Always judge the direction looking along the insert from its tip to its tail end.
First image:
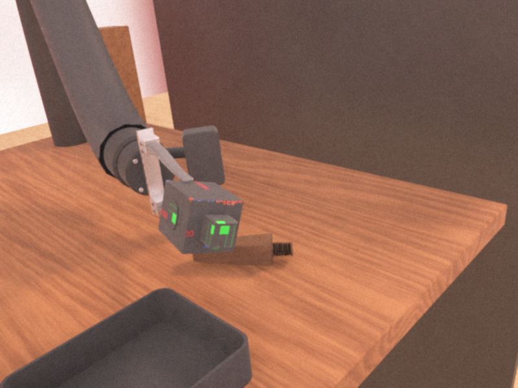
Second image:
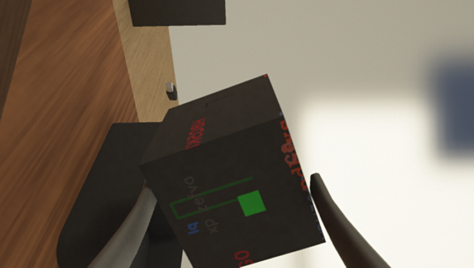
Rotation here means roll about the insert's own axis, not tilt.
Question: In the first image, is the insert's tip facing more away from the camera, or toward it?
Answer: toward
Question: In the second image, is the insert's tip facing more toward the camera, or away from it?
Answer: away
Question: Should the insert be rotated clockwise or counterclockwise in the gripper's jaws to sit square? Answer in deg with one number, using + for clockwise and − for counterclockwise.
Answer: -19
